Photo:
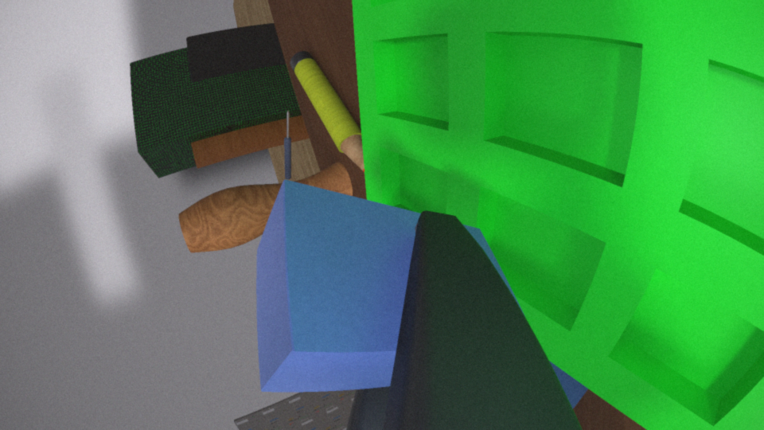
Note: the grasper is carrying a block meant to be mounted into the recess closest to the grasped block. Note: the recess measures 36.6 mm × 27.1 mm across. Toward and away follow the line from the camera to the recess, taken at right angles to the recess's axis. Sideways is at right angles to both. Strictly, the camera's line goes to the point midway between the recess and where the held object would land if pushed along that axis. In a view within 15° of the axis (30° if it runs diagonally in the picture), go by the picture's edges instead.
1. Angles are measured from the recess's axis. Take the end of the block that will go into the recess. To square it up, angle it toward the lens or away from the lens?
Toward the lens

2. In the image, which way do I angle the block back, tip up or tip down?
Tip up

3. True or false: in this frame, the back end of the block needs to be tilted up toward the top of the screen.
False

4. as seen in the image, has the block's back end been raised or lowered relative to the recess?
it's been raised.

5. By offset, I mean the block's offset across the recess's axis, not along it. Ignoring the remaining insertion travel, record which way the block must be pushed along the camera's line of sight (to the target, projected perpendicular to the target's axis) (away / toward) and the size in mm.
Toward, 6.0 mm

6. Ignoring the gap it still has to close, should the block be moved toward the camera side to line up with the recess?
Yes

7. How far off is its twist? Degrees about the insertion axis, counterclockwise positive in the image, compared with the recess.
-23.8

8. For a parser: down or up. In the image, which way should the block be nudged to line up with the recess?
up

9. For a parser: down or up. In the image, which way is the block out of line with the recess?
down

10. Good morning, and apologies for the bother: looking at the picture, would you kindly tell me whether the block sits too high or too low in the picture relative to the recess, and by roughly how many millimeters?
Too low, by 1.6 mm
